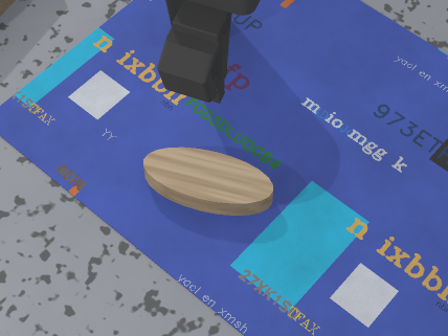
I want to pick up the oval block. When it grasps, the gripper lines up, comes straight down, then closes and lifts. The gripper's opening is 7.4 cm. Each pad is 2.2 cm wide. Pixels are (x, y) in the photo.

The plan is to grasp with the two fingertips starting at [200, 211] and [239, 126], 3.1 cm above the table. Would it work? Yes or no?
No
